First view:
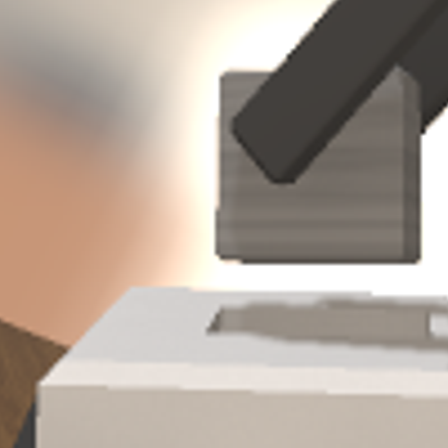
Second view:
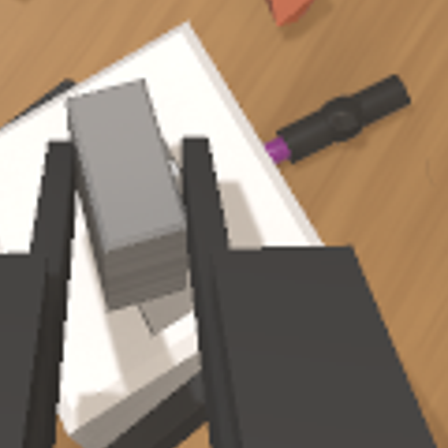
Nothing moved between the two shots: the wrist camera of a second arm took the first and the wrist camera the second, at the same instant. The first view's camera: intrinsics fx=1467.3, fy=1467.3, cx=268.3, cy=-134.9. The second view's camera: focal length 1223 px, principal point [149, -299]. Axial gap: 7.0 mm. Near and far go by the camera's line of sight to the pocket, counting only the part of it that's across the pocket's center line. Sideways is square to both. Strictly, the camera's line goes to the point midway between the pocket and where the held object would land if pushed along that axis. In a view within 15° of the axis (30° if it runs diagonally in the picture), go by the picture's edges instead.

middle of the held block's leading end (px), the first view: [320, 263]
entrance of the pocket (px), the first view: [321, 321]
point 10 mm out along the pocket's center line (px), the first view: [321, 229]
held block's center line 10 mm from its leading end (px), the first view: [320, 169]
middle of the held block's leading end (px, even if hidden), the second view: [126, 227]
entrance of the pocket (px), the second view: [156, 229]
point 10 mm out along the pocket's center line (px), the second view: [144, 206]
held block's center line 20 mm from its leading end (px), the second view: [125, 160]
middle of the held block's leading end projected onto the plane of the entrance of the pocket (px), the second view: [135, 242]
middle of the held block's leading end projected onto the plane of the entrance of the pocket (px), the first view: [320, 328]
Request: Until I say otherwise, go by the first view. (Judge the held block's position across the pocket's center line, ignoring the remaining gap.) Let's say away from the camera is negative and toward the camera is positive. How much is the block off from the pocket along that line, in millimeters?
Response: +3.5 mm
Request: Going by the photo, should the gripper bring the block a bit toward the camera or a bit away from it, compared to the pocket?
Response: A bit away from the camera, 3.5 mm.
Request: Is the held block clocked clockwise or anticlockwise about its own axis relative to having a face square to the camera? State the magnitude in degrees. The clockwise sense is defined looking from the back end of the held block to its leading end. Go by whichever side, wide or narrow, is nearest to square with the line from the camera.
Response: clockwise, 14°
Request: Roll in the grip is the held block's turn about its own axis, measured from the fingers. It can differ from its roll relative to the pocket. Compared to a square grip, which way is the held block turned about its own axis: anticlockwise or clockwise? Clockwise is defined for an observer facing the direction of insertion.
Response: anticlockwise
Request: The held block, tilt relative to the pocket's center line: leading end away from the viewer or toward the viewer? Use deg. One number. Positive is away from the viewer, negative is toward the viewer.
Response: -12
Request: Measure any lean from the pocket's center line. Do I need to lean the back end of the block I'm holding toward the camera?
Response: Yes.
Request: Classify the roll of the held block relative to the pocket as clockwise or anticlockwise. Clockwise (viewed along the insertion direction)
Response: clockwise
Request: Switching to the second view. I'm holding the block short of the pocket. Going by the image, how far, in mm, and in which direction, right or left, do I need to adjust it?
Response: 3.5 mm, right
